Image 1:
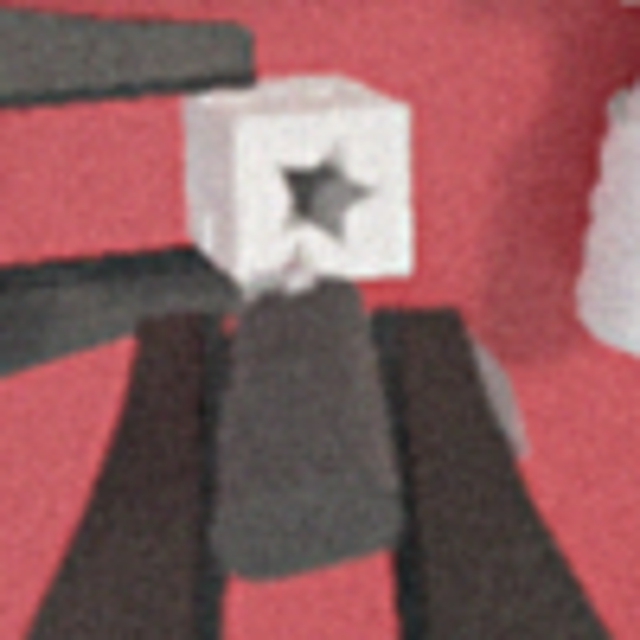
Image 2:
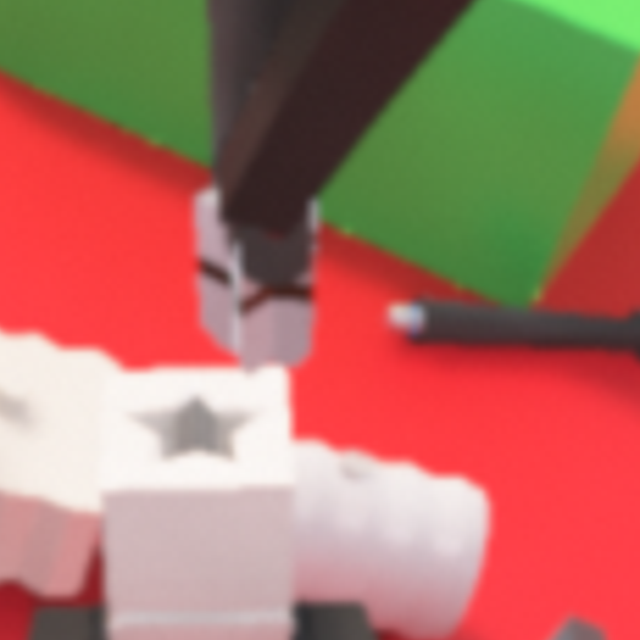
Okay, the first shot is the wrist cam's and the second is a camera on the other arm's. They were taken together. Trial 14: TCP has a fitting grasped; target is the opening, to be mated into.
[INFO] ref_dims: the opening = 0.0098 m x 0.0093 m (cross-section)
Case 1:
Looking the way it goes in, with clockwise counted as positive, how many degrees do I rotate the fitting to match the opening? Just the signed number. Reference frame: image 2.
+13

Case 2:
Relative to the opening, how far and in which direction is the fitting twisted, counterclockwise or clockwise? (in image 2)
It's twisted 13° counterclockwise.

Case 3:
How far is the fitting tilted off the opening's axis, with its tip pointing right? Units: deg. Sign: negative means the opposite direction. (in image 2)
1

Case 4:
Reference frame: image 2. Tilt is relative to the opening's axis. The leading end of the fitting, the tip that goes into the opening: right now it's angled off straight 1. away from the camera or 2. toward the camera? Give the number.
1

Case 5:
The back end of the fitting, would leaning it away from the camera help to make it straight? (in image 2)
Yes

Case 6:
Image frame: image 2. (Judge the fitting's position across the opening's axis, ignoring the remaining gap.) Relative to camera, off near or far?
Near

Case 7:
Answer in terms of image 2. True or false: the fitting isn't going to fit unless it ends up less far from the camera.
False
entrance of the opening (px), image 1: [323, 196]
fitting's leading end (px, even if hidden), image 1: [298, 282]
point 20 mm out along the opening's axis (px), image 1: [390, 241]
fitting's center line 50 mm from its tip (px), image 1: [304, 455]
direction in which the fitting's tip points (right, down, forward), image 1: [0.07, -0.22, 0.97]
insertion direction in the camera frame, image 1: [-0.17, -0.23, 0.96]
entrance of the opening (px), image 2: [195, 426]
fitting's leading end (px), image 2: [262, 348]
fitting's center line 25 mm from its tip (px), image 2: [261, 69]
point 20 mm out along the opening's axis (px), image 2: [191, 195]
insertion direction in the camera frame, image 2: [0.04, 0.74, 0.67]
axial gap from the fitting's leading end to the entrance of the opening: 10.4 mm
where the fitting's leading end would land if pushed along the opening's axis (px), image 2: [261, 465]
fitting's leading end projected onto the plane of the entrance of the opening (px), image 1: [268, 257]

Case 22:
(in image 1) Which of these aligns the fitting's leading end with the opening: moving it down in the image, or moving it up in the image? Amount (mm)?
up, 5.1 mm

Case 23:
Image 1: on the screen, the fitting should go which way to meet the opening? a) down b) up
b
